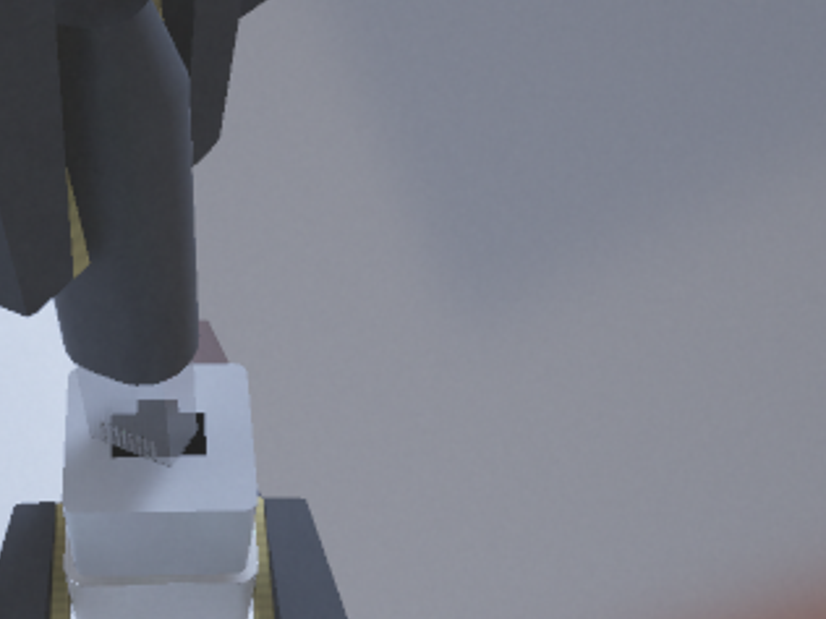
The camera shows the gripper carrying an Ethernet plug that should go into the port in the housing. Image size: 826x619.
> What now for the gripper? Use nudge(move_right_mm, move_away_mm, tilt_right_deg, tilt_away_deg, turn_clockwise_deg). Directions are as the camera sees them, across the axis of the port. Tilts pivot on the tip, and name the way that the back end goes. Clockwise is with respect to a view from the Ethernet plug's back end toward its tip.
nudge(1.9, 0.4, 3, -3, -30)

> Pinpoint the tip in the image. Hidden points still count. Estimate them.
x=143, y=434

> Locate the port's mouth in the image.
x=158, y=434

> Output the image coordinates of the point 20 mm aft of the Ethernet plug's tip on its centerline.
x=126, y=307

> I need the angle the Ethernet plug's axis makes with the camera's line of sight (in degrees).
41

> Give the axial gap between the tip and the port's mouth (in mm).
0.7

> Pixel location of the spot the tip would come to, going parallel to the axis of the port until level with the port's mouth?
x=143, y=437
